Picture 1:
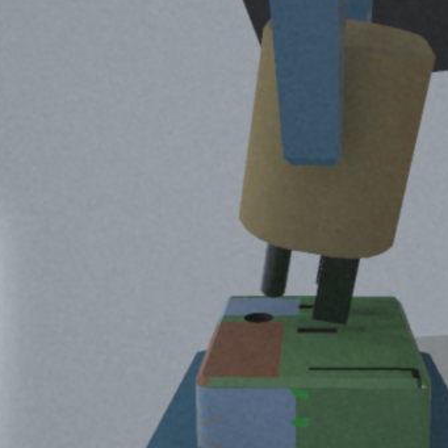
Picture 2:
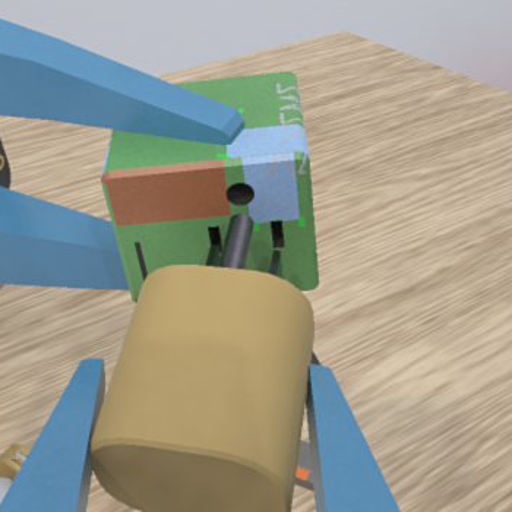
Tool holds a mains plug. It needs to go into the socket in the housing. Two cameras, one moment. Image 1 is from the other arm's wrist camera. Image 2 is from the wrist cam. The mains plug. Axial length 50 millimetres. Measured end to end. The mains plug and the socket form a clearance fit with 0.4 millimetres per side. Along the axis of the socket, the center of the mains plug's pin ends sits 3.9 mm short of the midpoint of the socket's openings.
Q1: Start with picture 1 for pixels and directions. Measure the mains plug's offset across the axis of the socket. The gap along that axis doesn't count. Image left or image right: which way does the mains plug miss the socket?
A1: Image right
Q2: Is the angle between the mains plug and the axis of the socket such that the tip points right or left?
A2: Left
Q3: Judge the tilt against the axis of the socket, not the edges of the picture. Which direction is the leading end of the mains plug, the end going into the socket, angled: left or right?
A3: left
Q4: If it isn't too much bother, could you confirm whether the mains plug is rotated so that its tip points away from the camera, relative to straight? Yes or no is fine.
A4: Yes
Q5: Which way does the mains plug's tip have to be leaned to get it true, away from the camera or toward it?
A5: Toward
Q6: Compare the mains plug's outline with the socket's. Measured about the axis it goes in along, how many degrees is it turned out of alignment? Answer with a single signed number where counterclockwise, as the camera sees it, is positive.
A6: -2 degrees
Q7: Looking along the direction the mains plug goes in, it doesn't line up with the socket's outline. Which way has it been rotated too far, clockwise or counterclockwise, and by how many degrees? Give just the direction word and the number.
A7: clockwise 2
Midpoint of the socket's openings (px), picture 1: (289, 317)
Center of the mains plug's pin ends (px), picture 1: (303, 297)
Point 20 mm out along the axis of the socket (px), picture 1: (289, 213)
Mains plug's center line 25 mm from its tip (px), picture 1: (325, 174)
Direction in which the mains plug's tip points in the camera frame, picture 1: [-0.15, 0.92, 0.35]
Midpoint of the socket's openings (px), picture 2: (243, 217)
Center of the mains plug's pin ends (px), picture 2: (244, 240)
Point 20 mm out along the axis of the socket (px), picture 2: (245, 287)
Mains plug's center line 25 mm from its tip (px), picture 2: (220, 348)
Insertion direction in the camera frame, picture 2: [0.02, -0.56, 0.83]
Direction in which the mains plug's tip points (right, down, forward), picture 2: [0.20, -0.69, 0.70]
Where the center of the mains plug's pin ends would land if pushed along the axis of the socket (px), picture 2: (244, 227)
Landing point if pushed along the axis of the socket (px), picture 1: (303, 318)
